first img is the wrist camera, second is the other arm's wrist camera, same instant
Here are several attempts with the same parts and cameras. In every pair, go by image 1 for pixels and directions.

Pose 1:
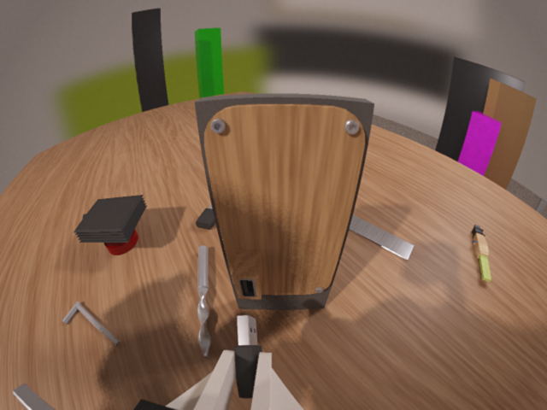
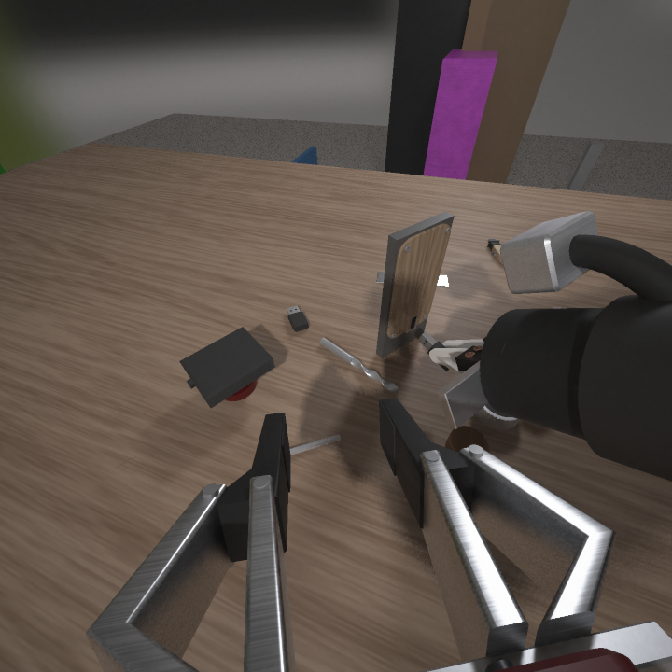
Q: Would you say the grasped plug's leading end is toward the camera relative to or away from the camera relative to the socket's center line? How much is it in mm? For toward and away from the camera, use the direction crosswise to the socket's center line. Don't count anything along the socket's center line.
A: away, 5.3 mm

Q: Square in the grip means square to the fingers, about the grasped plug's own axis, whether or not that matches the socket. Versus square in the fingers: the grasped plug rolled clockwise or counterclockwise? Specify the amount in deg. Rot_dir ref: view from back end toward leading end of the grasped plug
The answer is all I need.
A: counterclockwise, 9 degrees

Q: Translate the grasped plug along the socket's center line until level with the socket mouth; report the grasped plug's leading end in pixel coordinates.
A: (248, 295)

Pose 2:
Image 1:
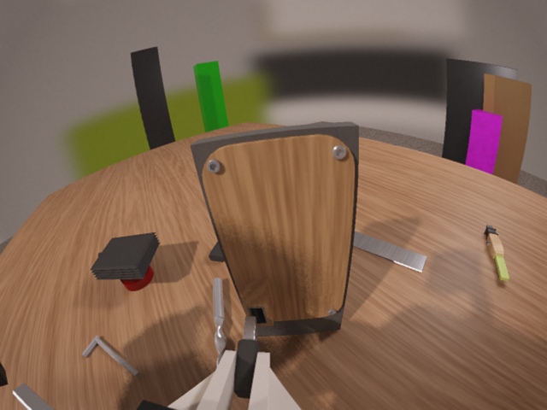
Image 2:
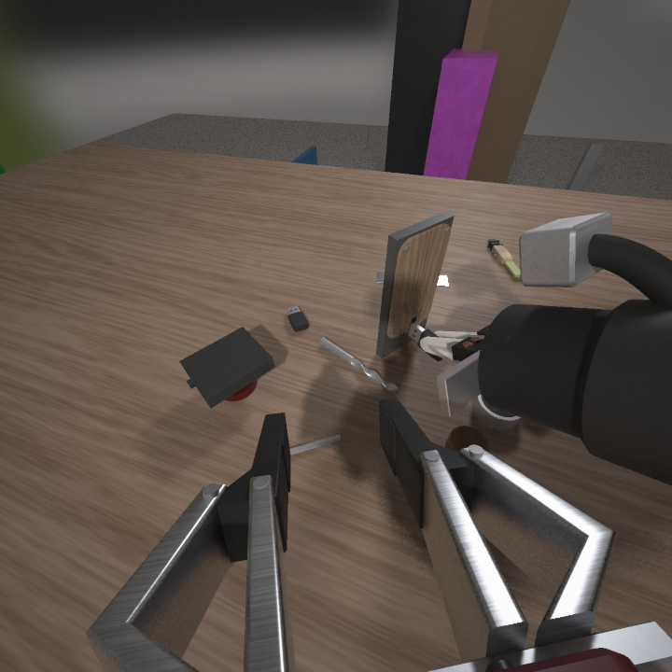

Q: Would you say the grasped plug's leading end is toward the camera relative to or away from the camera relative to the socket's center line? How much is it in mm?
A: away, 3.1 mm

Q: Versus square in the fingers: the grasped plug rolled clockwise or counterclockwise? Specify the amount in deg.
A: 0 degrees

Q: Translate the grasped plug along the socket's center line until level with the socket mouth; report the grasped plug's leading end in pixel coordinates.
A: (252, 319)

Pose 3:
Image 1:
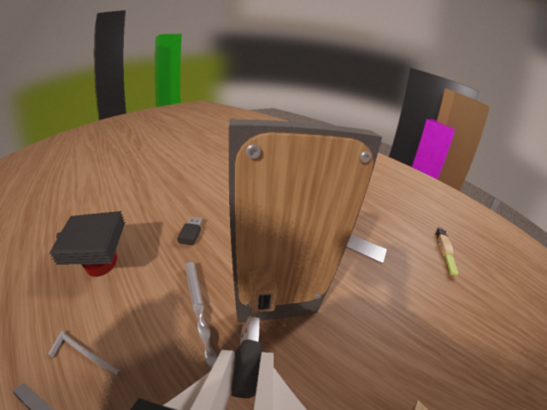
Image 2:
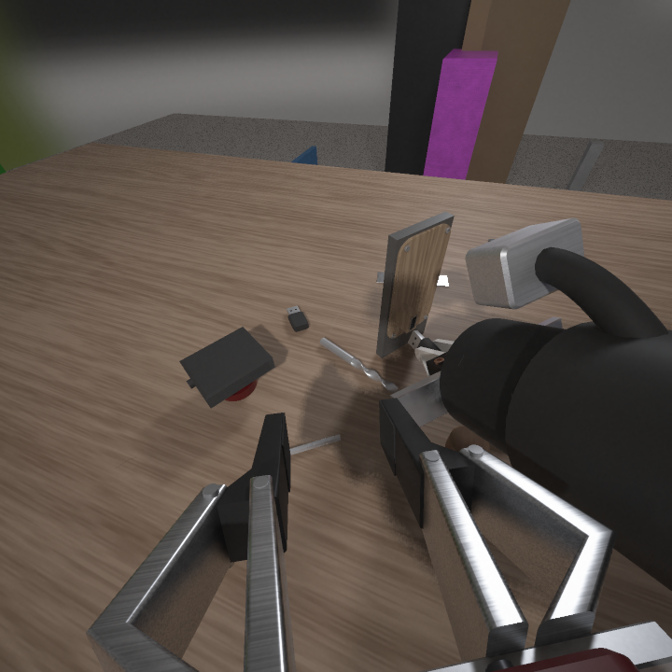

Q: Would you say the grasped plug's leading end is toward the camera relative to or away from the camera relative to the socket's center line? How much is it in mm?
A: away, 4.2 mm

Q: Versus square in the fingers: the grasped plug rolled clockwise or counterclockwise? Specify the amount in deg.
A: clockwise, 23 degrees

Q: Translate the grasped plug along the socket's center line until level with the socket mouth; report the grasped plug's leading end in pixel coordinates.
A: (248, 309)
